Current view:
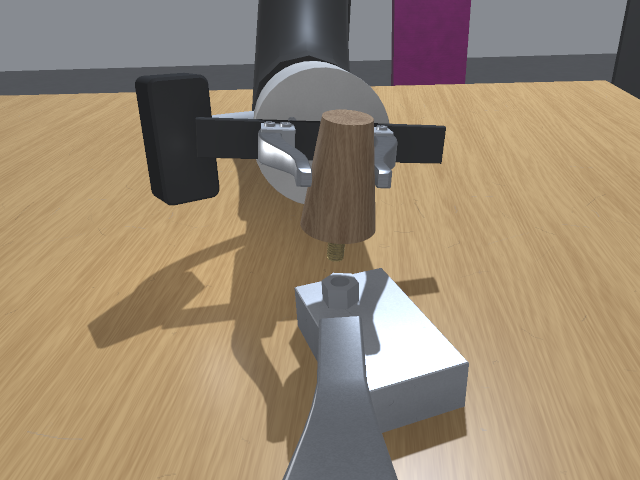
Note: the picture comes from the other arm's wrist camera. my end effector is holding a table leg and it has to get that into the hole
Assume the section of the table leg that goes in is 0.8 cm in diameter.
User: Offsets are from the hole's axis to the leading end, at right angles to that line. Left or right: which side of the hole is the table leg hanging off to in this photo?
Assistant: left
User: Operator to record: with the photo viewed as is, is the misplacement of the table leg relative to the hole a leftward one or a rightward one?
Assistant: Leftward
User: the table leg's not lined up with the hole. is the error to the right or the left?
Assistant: to the left
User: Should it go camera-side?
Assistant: Yes.
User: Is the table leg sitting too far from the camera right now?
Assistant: Yes
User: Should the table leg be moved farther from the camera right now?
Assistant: No
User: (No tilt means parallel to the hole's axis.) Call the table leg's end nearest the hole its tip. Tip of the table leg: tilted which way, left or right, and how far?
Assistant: 6° to the left
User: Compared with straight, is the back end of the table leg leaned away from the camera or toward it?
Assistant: Toward the camera
